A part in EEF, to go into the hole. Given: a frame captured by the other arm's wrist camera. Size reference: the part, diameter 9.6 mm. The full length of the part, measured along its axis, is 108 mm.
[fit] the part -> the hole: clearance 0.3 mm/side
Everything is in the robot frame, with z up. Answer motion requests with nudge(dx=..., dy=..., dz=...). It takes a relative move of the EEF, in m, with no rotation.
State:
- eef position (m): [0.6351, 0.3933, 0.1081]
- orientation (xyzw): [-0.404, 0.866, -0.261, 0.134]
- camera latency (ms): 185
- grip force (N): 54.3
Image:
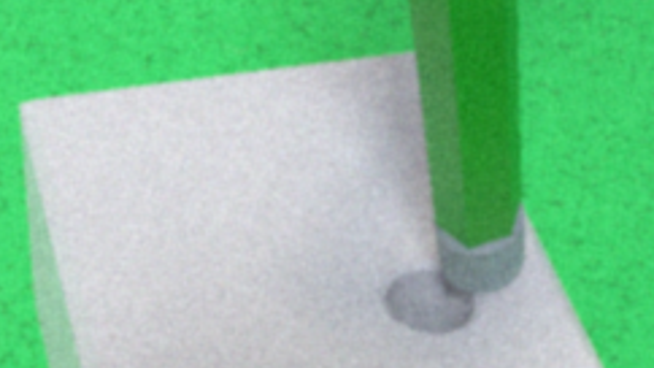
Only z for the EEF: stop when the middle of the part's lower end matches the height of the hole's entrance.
nudge(dx=0.0000, dy=0.0000, dz=-0.0034)
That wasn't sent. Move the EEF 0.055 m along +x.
nudge(dx=0.0550, dy=0.0000, dz=0.0000)
